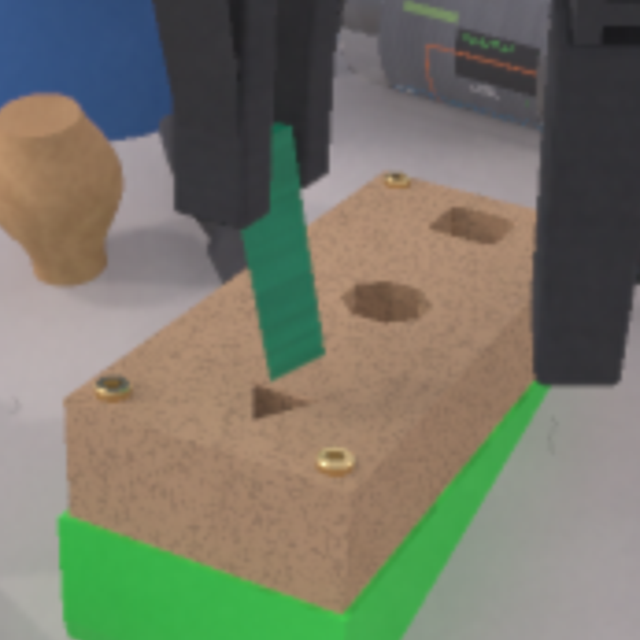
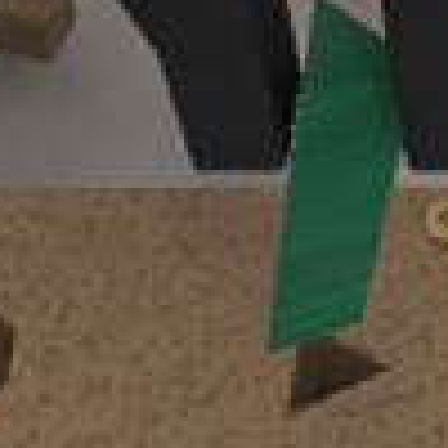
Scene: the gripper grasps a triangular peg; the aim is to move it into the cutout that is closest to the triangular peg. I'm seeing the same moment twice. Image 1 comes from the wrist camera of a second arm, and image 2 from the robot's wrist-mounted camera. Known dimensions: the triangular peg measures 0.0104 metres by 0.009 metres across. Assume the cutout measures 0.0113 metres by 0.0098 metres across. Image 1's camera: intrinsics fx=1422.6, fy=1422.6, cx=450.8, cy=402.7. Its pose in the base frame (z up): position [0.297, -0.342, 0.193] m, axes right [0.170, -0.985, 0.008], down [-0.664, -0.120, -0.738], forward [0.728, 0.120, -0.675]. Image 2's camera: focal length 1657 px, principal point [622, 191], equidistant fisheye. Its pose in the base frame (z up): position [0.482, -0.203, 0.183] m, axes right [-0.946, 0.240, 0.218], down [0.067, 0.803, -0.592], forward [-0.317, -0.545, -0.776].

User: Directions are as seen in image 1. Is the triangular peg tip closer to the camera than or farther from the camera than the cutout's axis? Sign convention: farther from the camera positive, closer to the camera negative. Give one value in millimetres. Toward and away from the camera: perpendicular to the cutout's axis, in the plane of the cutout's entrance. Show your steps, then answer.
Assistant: Image 1: tip at [288, 359], cutout at [274, 400]
Image 2: tip at [301, 313], cutout at [324, 364]
Let g be the gap along the axis, d the offset away from image 1's camera, and s the offset to the right in image 1
s ≈ 1.9 mm
In image 1 it looks 6.5 mm out along the axis: 0.86 g + 0.52 d = 6.5
In image 2 it looks -0.8 mm across the axis (right is positive): -0.99 d - 0.15 s = -0.8
Solving: g = 7.2 mm, d = 0.5 mm
Answer: 0.5
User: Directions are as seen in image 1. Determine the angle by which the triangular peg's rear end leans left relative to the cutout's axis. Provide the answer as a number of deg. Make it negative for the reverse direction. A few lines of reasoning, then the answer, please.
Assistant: Tip at [288, 359]
20 mm back along its center line: [270, 258]
If it were straight, that would be at [293, 245]
The difference has a component of 22.0 px left
At about 6.67 px/mm, that's 22.0 / 6.67 = 3.3 mm
Its rear end leans asin(3.3 / 20) = 9° that way, so its tip points right
Answer: 9
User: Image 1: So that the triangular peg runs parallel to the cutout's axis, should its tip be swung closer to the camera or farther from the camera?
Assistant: Closer
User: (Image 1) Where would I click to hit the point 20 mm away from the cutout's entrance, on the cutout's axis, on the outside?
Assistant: [278, 289]
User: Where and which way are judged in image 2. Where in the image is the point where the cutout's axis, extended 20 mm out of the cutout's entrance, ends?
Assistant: [292, 250]
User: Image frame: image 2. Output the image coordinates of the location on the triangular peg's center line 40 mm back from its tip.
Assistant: [343, 66]
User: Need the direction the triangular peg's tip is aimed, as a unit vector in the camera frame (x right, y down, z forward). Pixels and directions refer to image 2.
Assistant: [-0.24, 0.54, 0.81]
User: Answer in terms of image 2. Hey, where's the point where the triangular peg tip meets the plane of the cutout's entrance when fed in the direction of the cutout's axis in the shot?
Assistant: [313, 352]
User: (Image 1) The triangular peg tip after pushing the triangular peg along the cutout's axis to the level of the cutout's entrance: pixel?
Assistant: [286, 398]
